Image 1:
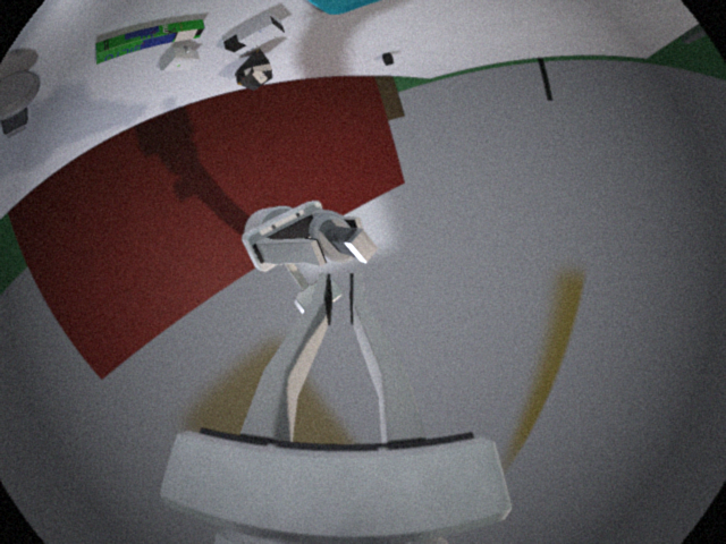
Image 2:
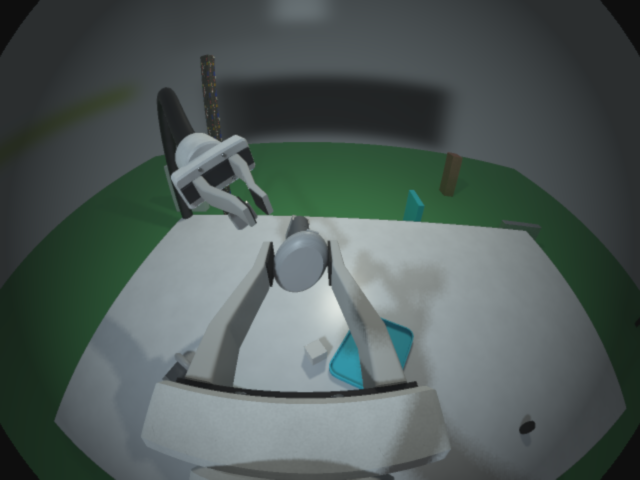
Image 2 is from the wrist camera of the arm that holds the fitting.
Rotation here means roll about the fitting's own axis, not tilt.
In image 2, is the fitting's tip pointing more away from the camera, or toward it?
Away

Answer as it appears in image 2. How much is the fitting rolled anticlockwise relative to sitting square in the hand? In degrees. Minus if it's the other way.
-21
